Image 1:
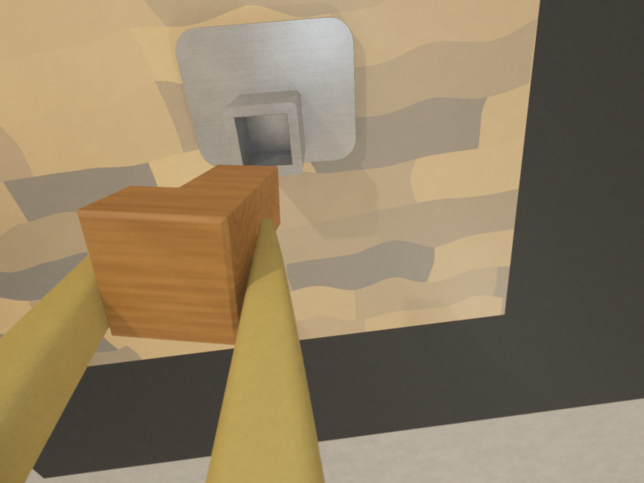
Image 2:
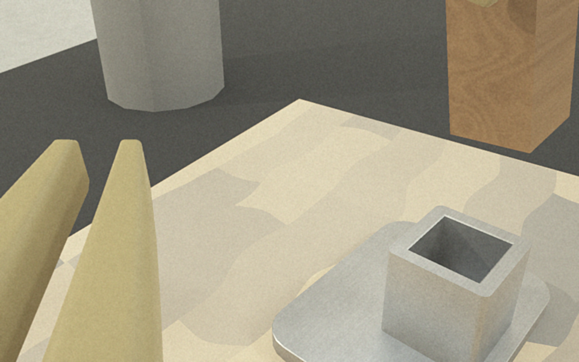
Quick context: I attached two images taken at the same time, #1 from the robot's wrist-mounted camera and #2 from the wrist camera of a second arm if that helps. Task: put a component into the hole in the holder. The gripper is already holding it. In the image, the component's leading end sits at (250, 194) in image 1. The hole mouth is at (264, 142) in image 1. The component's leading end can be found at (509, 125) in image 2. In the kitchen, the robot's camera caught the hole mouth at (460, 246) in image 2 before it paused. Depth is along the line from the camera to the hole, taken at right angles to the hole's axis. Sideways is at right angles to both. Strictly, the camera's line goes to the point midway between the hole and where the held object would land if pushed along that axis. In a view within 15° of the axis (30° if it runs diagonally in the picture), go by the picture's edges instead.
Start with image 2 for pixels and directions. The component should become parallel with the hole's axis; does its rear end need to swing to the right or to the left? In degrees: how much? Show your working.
Tip at (509, 125)
30 mm back along its center line: (512, 9)
If it were straight, that would be at (533, 8)
The difference has a component of 20.9 px to the left
At about 4.59 px/mm, that's 20.9 / 4.59 = 4.6 mm
Its rear end leans asin(4.6 / 30) = 9° that way, so its tip points to the right
Answer: right, 9 deg
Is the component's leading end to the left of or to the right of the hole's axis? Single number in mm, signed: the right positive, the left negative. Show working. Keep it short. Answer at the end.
Tip at (509, 125), hole at (460, 246)
Gap along the axis ≈ 43.2 mm
Pushed straight in, it lands at (482, 256)
Its miss has a component of 22.8 px to the right
Scale that way ≈ 3.5 px/mm
Offset = 22.8 / 3.5 = 6.5 mm
Answer: 6.5
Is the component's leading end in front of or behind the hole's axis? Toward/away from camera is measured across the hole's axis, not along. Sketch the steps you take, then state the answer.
Image 2: tip at (509, 125), hole at (460, 246)
Image 1: tip at (250, 194), hole at (264, 142)
Let g be the gap along the axis, d the offset away from image 2's camera, and s the offset to the right in image 2
s ≈ 6.5 mm
In image 2 it looks 33.0 mm out along the axis: 0.8 g + 0.6 d - 0.01 s = 33.0
In image 1 it looks 18.9 mm out along the axis: 0.31 g - 0.77 d + 0.57 s = 18.9
Solving: g = 43.1 mm, d = -2.4 mm
Answer: in front
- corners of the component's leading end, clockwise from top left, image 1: (218, 164), (277, 166), (280, 223), (224, 221)
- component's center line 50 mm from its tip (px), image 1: (190, 255)
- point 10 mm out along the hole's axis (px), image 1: (260, 148)
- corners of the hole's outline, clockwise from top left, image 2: (407, 249), (444, 215), (513, 243), (479, 282)
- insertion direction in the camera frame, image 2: [0.01, 0.85, 0.52]
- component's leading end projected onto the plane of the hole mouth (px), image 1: (266, 157)
